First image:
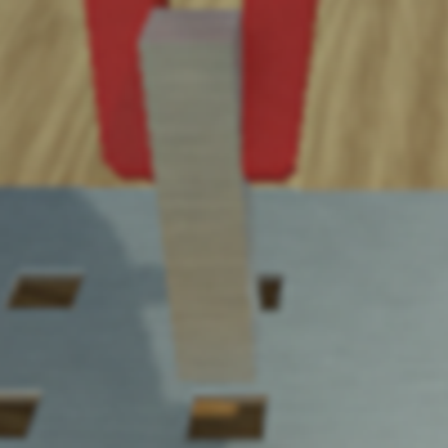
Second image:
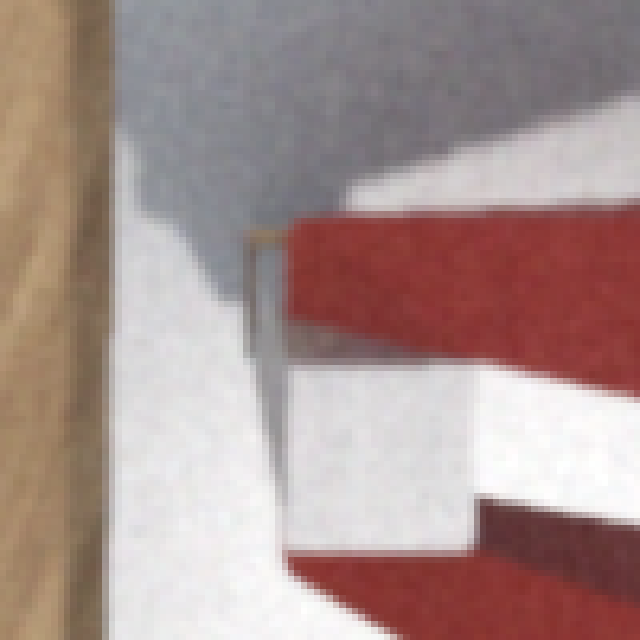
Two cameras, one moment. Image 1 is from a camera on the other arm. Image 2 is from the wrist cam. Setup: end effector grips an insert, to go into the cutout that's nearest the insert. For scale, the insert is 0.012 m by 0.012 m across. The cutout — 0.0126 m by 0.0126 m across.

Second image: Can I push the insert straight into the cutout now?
Yes. It's lined up and straight, so push it straight in.
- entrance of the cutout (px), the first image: [227, 416]
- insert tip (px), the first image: [220, 359]
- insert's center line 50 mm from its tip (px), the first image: [194, 55]
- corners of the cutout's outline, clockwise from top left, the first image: [193, 392], [268, 393], [262, 440], [183, 440]
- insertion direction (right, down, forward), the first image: [-0.01, 0.78, 0.63]
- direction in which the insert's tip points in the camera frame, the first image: [-0.01, 0.78, 0.63]
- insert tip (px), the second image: [320, 313]
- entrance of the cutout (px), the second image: [312, 295]
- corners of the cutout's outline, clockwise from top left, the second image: [247, 230], [379, 229], [376, 359], [245, 360]
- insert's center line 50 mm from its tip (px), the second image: [376, 444]
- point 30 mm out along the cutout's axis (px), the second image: [337, 355]
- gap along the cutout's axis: 11.4 mm
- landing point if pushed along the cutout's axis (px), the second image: [312, 292]
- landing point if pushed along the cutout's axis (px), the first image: [225, 416]
